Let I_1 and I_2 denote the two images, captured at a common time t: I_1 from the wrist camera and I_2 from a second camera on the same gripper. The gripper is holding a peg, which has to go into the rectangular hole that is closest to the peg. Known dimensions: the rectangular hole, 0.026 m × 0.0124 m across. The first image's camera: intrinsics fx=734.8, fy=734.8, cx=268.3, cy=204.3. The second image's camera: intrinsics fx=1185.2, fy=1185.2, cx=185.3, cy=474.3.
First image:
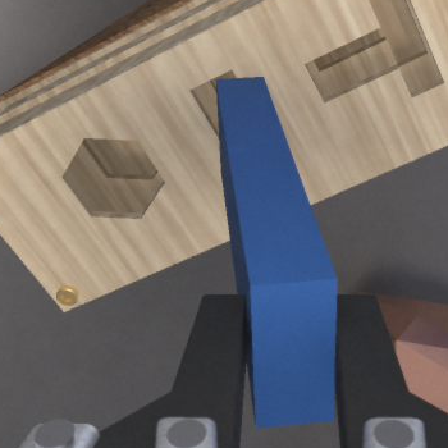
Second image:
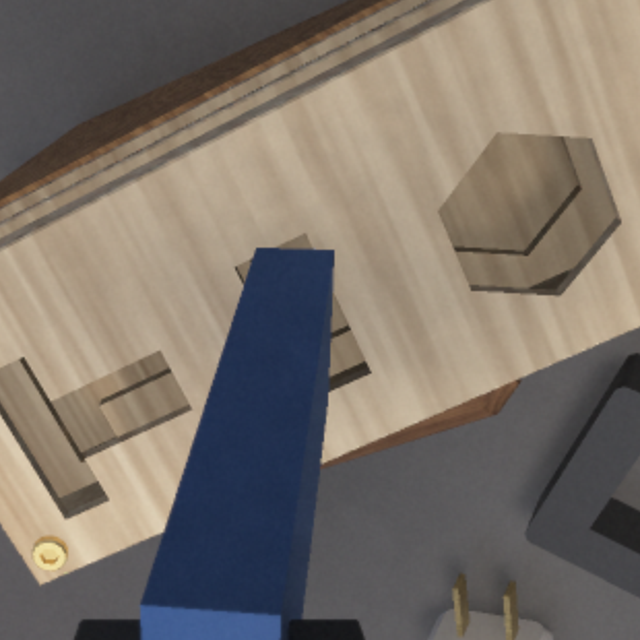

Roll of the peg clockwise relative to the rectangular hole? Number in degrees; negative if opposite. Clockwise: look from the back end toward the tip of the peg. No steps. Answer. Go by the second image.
26
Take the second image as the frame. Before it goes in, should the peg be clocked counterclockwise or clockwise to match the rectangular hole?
counterclockwise
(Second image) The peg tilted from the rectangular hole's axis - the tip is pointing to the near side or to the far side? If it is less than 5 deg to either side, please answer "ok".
ok
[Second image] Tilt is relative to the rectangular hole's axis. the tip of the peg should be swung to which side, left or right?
left
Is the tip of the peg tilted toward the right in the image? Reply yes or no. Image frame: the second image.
yes
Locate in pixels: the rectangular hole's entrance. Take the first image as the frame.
[234, 121]
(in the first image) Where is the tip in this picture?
[241, 125]
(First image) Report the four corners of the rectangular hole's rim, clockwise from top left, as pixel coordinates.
[189, 90], [231, 69], [278, 152], [237, 170]
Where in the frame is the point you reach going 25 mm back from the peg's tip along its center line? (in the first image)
[250, 164]
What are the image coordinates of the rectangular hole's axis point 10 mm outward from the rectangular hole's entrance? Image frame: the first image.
[233, 138]
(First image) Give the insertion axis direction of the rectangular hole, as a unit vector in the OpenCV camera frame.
[0.00, -0.50, 0.86]
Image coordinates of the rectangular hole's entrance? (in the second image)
[304, 321]
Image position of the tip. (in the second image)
[293, 326]
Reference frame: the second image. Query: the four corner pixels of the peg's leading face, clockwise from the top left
[256, 247], [334, 249], [328, 401], [255, 397]
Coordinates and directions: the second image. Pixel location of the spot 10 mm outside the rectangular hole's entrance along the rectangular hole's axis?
[307, 342]
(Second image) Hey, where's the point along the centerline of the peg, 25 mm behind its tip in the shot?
[279, 394]
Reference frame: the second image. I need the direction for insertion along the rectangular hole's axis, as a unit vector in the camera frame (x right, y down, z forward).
[0.04, -0.44, 0.90]
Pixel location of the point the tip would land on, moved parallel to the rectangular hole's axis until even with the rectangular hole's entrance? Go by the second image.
[292, 321]
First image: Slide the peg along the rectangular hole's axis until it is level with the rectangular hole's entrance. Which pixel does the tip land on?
[242, 121]
